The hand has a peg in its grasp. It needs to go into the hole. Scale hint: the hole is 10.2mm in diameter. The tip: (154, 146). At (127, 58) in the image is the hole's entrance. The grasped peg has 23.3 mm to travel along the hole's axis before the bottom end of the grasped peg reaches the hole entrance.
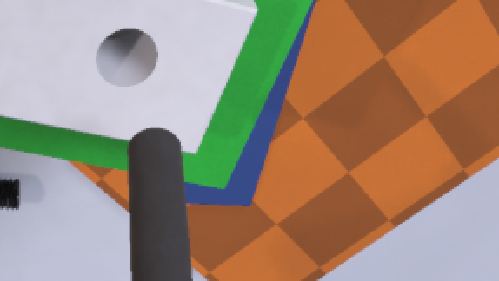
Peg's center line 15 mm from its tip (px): (158, 214)
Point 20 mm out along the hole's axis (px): (148, 128)
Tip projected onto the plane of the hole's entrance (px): (129, 63)
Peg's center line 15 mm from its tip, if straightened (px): (173, 209)
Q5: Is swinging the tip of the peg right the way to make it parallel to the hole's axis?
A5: No
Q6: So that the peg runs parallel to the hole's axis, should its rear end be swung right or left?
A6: Right
